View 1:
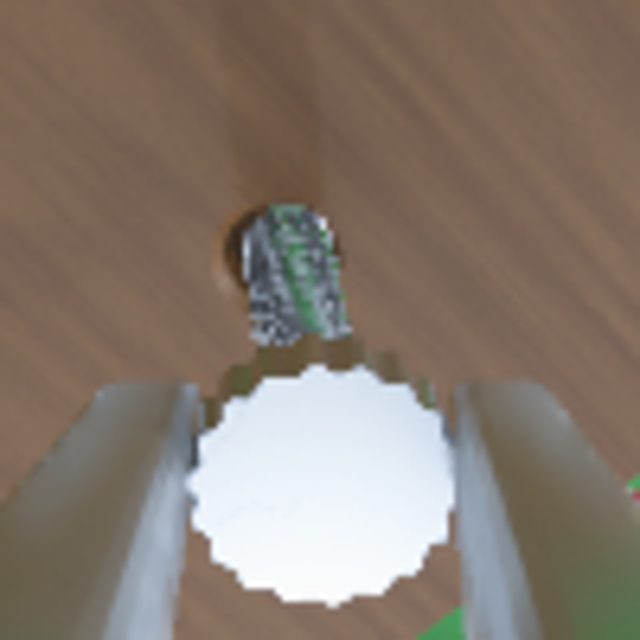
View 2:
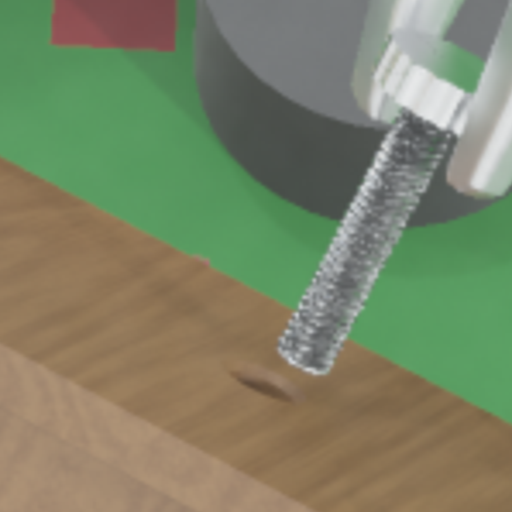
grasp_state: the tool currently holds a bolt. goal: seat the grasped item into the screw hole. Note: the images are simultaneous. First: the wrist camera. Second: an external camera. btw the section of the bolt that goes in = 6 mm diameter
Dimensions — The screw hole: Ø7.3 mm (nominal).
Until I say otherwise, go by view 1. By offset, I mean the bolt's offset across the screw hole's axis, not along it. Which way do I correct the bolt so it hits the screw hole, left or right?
left
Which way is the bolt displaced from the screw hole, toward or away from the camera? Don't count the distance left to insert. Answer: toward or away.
toward
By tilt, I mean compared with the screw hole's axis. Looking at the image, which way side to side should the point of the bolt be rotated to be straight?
Right
